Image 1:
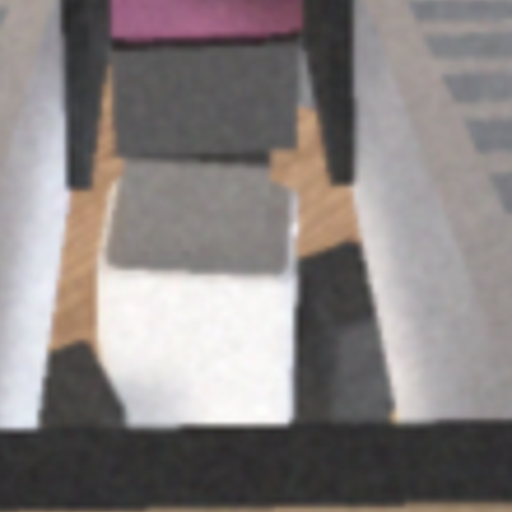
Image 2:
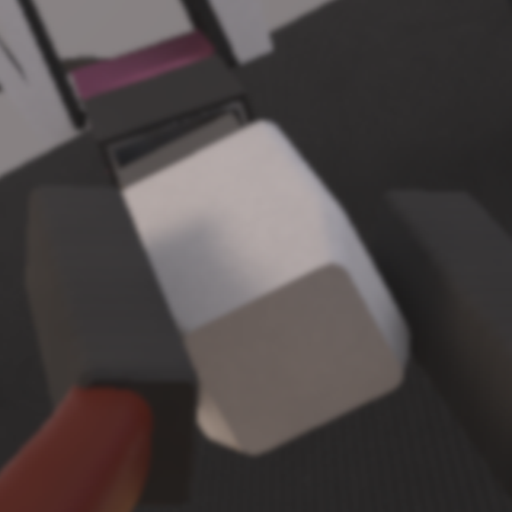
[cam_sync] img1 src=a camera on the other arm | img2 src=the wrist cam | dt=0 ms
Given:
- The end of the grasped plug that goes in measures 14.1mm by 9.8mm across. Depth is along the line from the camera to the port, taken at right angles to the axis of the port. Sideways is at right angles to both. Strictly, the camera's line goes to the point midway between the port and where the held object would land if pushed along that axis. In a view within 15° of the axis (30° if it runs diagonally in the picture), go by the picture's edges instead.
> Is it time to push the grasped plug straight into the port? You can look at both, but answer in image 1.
Not yet. Tilt the grasped plug's tail end 2.6° away from the camera, pivoting on its tip. Turn it 8.9° clockwise, as seen from its tail end. Then guide it straight in.
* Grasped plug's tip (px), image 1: [200, 131]
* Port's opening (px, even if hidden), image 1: [200, 109]
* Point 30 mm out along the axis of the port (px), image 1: [198, 334]
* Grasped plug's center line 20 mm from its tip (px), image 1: [199, 289]
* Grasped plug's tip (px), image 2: [194, 179]
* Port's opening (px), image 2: [189, 169]
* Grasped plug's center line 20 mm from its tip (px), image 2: [240, 263]
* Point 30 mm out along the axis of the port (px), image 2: [265, 314]
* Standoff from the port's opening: 3 mm
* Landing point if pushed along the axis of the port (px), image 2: [189, 169]
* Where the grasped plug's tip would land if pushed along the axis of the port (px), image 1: [200, 110]
